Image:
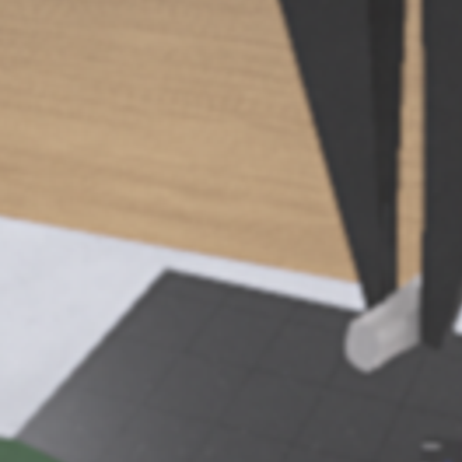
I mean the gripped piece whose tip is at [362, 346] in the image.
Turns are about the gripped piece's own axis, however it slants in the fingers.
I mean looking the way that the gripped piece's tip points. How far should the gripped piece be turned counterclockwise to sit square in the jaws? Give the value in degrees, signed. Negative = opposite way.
-9

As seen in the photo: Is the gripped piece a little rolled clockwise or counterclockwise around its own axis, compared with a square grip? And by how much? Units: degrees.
Clockwise, 9 degrees
